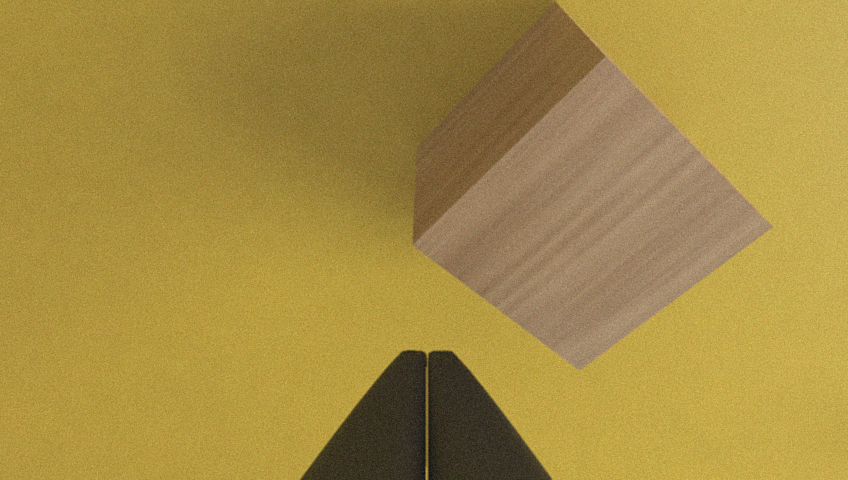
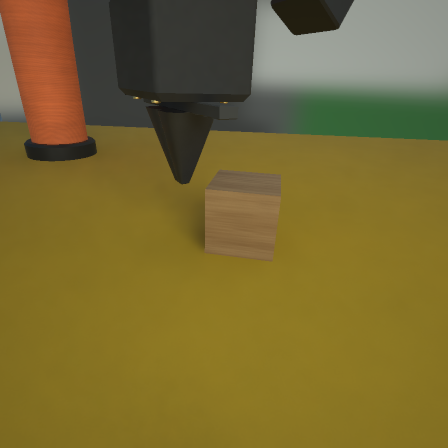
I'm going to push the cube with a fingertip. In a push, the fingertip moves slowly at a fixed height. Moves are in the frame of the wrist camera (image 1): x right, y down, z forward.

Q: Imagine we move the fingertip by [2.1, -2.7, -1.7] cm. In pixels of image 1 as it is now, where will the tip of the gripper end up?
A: [541, 226]

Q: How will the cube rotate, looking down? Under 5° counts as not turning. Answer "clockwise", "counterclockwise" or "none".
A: clockwise
